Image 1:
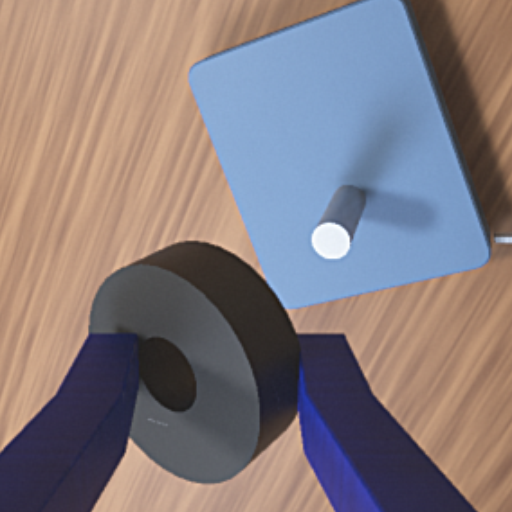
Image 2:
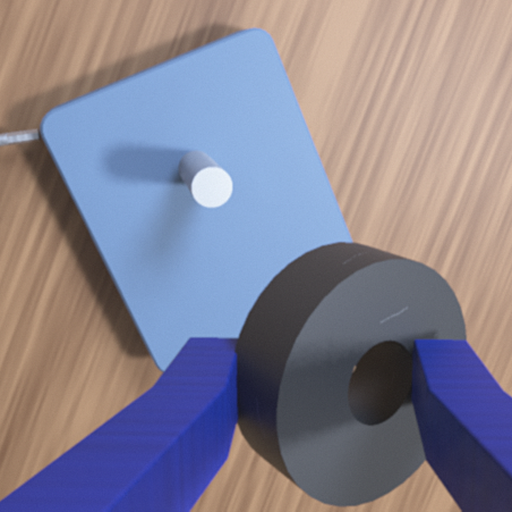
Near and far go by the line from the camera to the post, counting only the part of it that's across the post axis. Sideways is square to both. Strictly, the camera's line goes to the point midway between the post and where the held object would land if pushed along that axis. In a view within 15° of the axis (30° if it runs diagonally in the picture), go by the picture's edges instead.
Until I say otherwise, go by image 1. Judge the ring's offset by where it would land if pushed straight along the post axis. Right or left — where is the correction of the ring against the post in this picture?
Right
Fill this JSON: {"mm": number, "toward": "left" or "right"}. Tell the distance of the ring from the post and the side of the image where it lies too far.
{"mm": 13.3, "toward": "left"}
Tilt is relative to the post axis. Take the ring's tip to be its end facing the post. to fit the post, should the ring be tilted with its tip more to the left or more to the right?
left
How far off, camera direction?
10.9 mm too close to the camera.
